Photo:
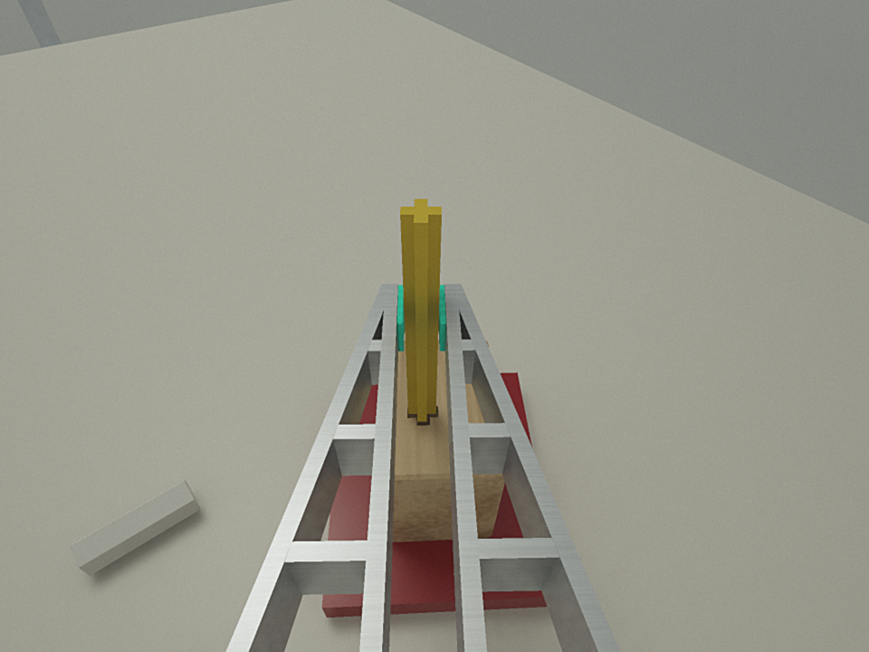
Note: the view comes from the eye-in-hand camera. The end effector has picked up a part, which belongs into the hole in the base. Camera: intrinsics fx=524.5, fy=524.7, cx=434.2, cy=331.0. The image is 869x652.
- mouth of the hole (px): x=422, y=412
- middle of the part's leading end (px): x=422, y=409
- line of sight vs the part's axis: 34.1 deg
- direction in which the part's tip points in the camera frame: [-0.01, 0.68, 0.74]
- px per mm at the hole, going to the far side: 2.4
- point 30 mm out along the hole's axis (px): x=422, y=357
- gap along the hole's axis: 2.4 mm
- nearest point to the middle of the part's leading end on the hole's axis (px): x=422, y=408
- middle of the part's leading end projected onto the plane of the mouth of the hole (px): x=422, y=413
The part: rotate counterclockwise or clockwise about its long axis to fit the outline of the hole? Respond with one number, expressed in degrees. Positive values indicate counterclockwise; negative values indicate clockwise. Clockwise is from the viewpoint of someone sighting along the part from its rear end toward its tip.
1.6
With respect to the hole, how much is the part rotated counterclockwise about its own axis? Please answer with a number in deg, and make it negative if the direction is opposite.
-1.6
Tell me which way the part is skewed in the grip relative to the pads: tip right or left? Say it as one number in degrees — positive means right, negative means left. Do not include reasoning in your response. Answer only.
0.0
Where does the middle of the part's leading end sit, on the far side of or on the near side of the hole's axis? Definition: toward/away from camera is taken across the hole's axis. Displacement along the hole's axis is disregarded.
near side
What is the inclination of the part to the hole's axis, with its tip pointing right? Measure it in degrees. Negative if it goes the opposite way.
0.0
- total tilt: 0.0 deg
